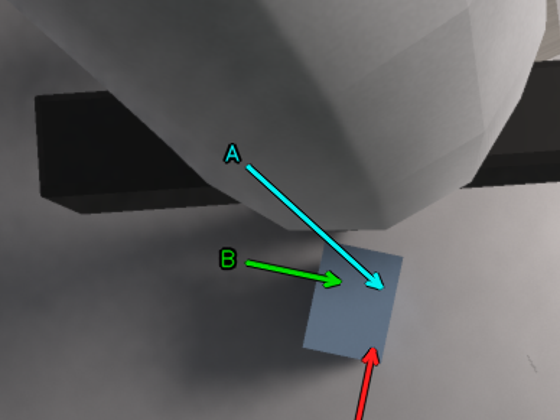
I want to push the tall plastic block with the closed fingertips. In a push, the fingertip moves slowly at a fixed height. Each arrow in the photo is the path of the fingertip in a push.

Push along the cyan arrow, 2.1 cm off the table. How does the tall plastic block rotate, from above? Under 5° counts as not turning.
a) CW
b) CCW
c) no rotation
a
